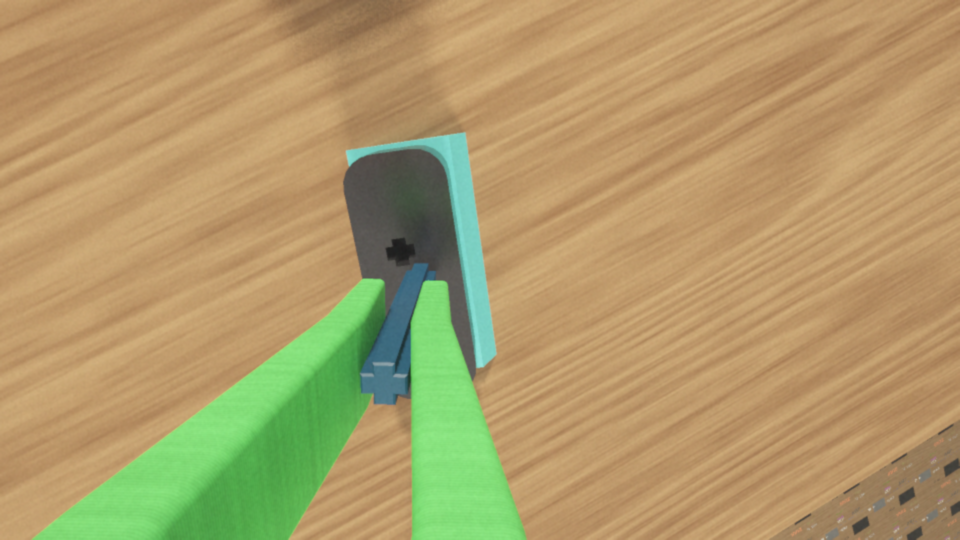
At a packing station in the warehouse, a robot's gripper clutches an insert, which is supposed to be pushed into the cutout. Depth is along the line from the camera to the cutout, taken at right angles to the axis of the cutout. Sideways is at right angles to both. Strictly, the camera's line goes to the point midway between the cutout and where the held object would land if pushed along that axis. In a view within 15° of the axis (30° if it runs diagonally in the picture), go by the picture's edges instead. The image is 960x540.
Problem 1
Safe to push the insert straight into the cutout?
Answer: No. Twist the insert 9° counterclockwise, as seen from its rear end. Move the insert 9 mm left and 3 mm to the near side. Then guide it straight in.

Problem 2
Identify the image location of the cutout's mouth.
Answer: (400, 252)

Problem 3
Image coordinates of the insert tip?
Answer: (421, 276)

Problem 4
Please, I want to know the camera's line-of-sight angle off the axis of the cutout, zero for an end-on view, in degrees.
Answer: 16°

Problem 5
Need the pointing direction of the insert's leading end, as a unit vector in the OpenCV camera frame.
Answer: [0.00, -0.29, 0.96]

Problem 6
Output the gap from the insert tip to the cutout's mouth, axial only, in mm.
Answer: 6 mm

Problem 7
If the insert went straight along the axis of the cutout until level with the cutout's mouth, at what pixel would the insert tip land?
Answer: (423, 271)
